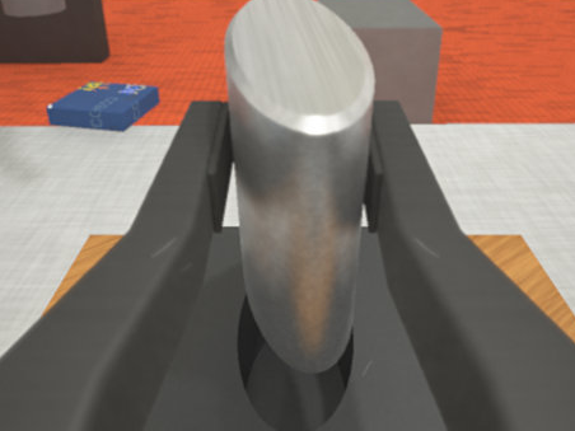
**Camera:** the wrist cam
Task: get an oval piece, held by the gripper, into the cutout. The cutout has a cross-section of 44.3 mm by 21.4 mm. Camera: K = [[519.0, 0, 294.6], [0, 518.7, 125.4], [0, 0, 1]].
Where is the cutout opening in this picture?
(295, 323)
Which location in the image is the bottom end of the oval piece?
(295, 270)
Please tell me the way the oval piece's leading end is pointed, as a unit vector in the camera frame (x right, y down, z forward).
[0.00, 0.83, 0.55]
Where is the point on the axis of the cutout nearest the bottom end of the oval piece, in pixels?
(295, 279)
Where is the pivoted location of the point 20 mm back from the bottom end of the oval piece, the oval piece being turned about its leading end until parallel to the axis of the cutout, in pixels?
(295, 175)
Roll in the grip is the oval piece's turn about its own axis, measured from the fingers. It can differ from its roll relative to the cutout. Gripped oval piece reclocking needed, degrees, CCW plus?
-9°
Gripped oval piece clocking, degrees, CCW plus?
+9°
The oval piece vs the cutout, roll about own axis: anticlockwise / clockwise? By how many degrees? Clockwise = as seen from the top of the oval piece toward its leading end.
anticlockwise, 9 deg
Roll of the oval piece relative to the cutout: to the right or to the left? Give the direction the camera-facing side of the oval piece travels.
right
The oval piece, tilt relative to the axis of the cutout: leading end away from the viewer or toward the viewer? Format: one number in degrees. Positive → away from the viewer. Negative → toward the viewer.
10
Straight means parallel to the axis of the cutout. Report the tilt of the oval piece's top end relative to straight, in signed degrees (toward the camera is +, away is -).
+10°
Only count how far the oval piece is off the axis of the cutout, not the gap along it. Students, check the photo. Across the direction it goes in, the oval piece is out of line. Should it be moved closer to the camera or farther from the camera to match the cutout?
Closer
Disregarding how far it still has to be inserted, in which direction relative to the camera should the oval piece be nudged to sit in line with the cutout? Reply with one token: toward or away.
toward
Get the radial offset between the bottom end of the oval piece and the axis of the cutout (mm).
2.6 mm
